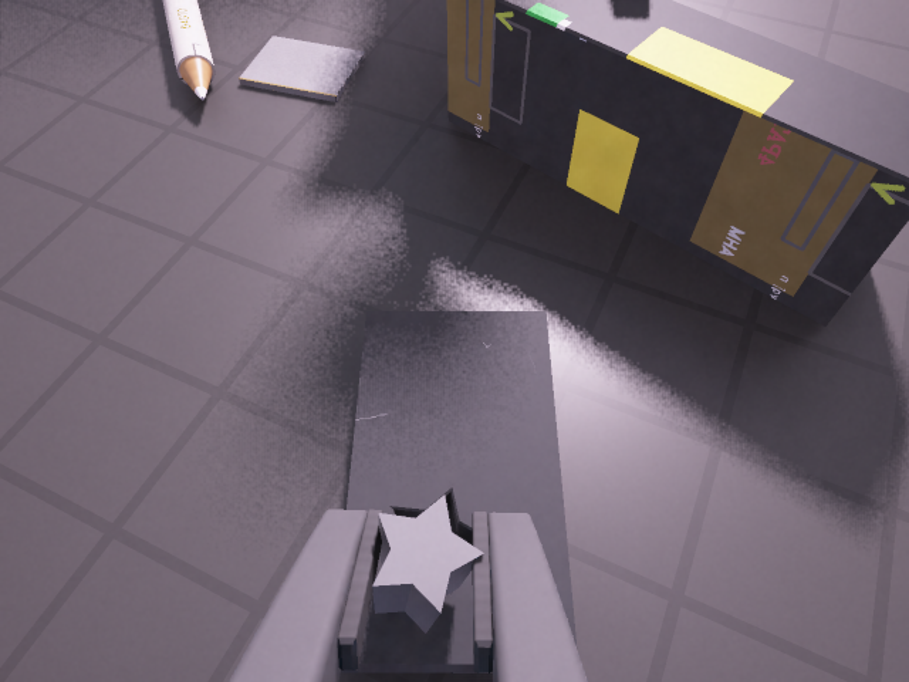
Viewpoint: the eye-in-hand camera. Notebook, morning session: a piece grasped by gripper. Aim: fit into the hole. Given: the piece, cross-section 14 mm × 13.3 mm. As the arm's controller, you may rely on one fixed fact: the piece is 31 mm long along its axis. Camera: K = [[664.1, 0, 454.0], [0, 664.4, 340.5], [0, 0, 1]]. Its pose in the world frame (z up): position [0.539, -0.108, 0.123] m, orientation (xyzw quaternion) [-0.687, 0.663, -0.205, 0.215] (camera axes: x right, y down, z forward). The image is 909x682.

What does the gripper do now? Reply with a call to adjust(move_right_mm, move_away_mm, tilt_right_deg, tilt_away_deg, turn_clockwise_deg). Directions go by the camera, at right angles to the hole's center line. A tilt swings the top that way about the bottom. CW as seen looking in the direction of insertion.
adjust(4.4, 8.1, -4, 7, -1)
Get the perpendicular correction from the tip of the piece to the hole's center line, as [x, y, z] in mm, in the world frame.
[8.8, -2.7, 0.0]
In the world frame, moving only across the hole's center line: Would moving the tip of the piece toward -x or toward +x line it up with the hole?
+x
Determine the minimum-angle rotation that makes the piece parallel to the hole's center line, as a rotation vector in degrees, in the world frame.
[-6, 6, 0]
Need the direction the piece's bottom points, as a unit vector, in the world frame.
[0.11, 0.10, -0.99]
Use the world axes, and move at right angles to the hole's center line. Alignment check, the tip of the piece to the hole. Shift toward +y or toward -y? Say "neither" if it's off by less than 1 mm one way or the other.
-y
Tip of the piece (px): (413, 586)
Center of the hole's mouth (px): (434, 538)
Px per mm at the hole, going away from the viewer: 5.7
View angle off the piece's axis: 8°
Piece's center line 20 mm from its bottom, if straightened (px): (405, 548)
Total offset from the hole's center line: 0.0092 m
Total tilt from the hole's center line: 9°
